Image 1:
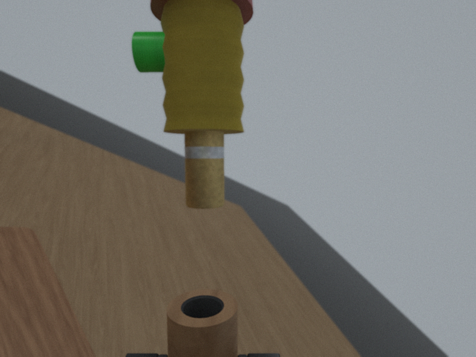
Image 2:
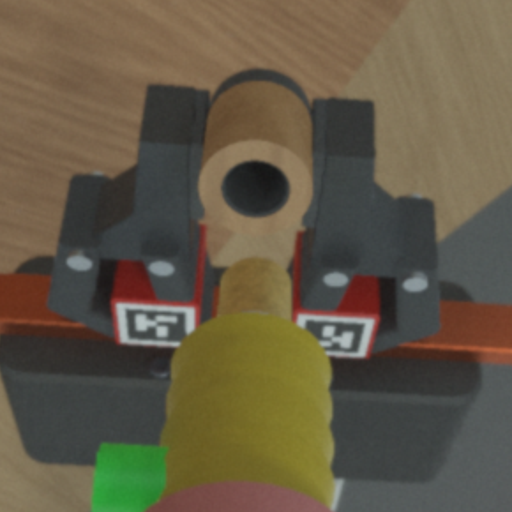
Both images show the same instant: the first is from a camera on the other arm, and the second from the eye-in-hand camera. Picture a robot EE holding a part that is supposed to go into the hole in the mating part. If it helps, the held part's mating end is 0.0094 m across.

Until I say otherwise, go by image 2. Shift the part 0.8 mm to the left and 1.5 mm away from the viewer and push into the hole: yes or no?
Yes. It's already straight, so go ahead.
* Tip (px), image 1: (205, 205)
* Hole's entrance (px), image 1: (202, 305)
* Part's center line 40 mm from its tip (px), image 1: (203, 36)
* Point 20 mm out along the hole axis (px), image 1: (201, 227)
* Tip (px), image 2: (256, 284)
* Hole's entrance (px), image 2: (255, 189)
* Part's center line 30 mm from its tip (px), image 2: (247, 449)
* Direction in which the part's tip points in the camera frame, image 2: [-0.01, -0.58, 0.81]
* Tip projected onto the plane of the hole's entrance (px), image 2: (261, 181)
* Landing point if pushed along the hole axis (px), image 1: (206, 302)
